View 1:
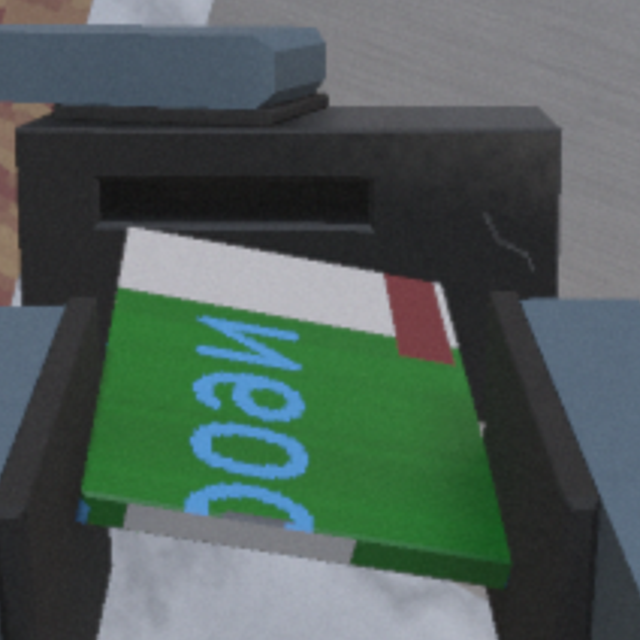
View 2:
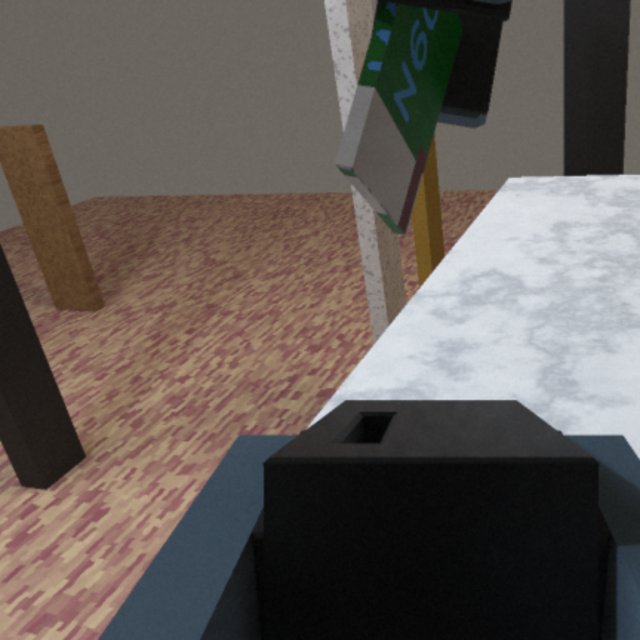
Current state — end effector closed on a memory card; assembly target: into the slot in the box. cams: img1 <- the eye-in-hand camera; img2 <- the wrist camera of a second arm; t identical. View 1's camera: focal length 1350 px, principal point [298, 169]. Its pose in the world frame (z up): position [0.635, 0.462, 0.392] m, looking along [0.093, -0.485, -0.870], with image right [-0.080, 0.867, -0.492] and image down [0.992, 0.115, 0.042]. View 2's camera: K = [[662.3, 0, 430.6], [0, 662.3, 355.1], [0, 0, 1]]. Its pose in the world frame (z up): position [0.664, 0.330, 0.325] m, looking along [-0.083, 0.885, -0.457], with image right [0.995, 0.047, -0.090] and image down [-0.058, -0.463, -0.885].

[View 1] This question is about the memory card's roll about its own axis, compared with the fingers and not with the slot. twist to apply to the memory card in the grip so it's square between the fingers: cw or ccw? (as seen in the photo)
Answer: ccw
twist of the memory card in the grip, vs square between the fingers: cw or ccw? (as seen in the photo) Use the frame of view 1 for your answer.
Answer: cw
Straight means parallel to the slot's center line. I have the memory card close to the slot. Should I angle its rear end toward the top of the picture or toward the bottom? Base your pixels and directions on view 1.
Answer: Top
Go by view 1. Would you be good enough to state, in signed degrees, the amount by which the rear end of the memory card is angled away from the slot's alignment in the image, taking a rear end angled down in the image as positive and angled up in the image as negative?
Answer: +15°
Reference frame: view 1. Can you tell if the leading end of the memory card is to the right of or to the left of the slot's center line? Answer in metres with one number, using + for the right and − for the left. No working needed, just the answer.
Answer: +0.0071
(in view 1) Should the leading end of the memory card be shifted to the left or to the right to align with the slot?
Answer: left
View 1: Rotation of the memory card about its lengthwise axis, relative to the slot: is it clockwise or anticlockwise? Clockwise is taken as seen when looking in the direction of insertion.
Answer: clockwise
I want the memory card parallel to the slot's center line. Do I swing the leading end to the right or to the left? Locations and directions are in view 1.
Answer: right
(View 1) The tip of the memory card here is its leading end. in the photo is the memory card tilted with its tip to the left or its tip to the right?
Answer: left
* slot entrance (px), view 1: [232, 203]
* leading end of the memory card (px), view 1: [283, 267]
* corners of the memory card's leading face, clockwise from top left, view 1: [129, 225], [440, 283], [433, 307], [124, 250]
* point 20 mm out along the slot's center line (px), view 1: [203, 245]
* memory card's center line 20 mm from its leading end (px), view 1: [292, 417]
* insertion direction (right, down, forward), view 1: [0.07, -0.15, 0.99]
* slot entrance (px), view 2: [369, 424]
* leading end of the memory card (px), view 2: [375, 205]
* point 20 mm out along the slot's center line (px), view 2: [369, 253]
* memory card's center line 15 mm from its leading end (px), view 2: [406, 94]
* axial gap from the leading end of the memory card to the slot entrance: 0.0269 m
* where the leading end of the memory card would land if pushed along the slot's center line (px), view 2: [375, 417]
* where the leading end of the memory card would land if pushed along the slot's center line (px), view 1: [306, 204]
